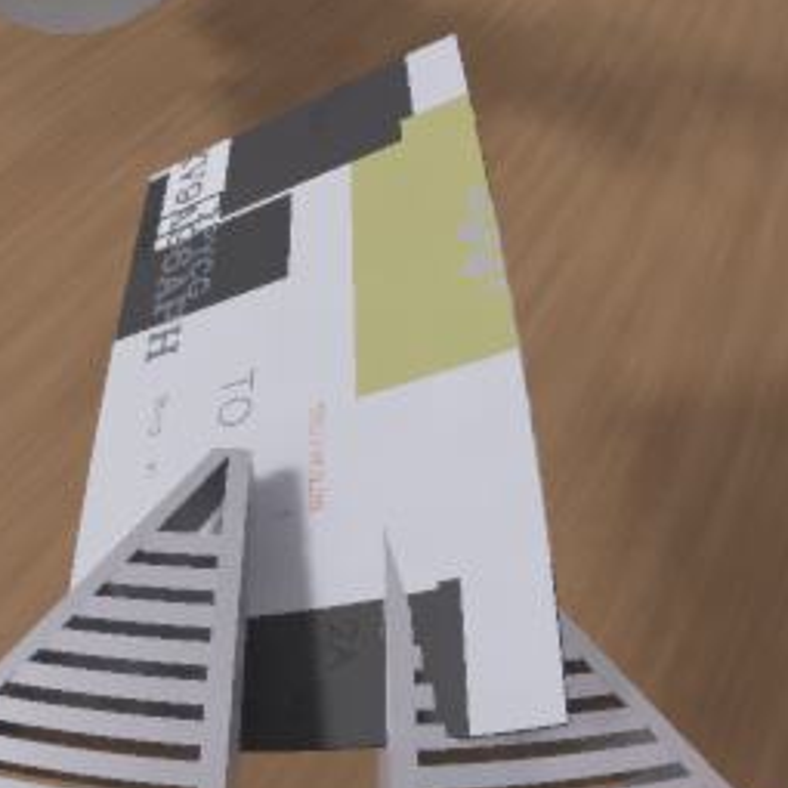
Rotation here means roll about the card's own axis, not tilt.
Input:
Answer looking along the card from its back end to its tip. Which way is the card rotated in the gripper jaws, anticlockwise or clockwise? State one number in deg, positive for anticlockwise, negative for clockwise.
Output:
31

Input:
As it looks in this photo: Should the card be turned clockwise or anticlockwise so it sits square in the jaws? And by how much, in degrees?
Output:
clockwise, 31°

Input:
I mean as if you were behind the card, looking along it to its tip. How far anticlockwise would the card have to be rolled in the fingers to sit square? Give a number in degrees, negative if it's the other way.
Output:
-31

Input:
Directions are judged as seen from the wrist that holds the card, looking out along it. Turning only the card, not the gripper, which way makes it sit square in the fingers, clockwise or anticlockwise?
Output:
clockwise
